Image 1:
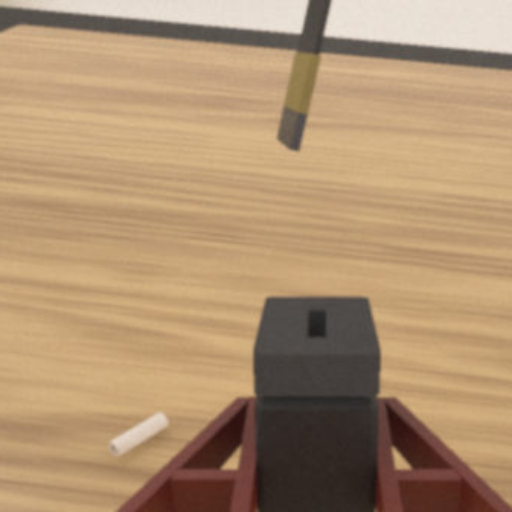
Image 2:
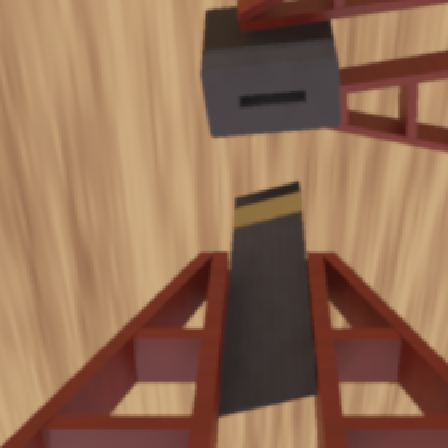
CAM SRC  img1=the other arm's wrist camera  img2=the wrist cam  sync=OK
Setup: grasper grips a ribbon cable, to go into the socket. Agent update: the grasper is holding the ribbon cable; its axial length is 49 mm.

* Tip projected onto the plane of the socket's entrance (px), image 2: (264, 117)
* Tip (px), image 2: (267, 192)
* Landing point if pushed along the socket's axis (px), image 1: (289, 318)
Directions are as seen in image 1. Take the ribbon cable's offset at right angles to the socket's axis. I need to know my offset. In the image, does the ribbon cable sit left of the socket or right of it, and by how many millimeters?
Left of it, 3.5 mm
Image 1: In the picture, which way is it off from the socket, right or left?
left
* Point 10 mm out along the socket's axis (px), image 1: (317, 241)
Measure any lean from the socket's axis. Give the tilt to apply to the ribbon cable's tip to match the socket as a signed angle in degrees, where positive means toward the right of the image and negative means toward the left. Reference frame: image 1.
+14°
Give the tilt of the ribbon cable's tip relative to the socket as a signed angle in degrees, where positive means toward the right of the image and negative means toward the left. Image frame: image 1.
-14°
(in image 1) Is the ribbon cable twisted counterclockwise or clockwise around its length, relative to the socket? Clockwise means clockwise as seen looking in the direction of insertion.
Counterclockwise
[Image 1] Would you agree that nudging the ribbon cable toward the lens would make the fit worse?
No
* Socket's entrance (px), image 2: (272, 99)
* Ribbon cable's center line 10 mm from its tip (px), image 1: (307, 54)
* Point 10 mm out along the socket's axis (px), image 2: (274, 133)
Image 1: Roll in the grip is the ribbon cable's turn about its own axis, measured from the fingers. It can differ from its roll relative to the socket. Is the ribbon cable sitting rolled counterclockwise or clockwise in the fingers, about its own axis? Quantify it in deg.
Counterclockwise, 17°
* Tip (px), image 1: (287, 145)
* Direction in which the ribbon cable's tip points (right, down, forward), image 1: [-0.24, 0.91, 0.34]
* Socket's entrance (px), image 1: (317, 321)
